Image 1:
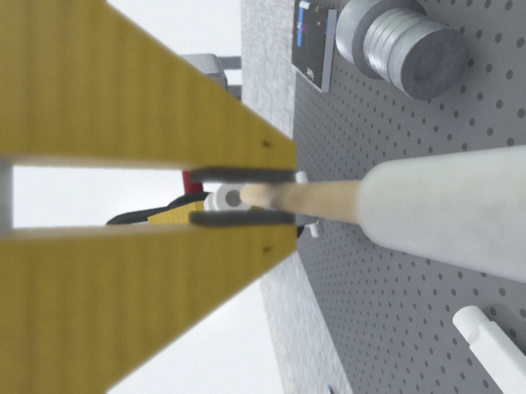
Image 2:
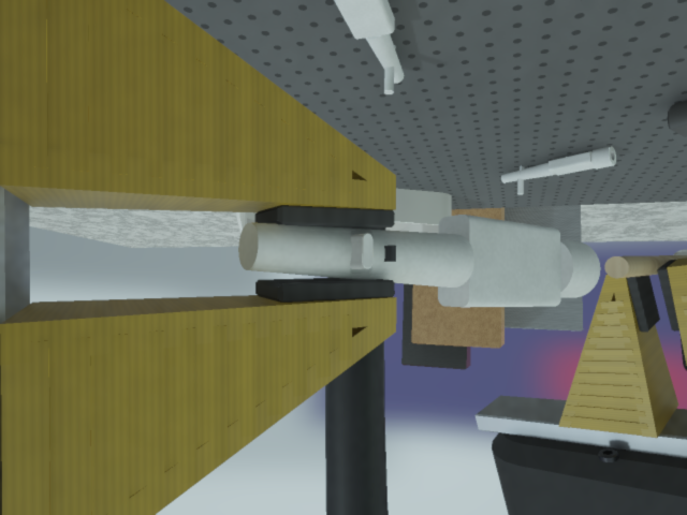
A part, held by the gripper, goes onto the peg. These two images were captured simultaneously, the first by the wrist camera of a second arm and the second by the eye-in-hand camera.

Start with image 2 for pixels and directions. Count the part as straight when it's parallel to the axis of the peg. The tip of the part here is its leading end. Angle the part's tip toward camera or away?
away
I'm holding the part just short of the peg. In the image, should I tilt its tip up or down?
Up
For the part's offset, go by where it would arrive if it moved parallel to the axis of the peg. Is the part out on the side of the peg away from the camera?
Yes
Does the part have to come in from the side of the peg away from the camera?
Yes
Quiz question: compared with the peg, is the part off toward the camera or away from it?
Away from it
